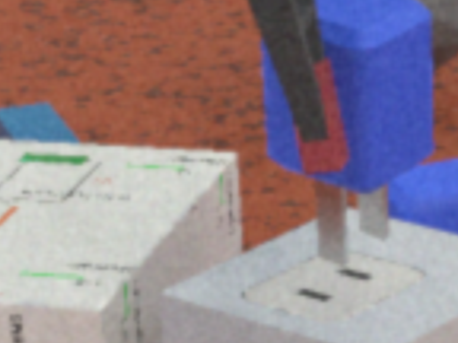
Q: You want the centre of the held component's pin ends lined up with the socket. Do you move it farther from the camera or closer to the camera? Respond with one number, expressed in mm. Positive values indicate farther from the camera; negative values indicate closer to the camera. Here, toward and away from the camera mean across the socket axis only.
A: 0.5
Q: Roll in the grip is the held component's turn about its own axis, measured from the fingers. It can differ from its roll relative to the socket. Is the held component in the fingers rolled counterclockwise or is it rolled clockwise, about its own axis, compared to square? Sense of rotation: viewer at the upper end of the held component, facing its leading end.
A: Clockwise
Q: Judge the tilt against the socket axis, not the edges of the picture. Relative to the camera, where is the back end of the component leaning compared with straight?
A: Toward the camera
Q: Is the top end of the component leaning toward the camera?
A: Yes
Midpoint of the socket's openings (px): (334, 284)
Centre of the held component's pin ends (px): (354, 248)
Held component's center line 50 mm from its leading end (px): (345, 9)
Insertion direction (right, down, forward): [0.02, 0.92, 0.40]
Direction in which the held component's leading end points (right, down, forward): [0.02, 0.86, 0.51]
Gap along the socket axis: 7.5 mm
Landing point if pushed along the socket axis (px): (355, 284)
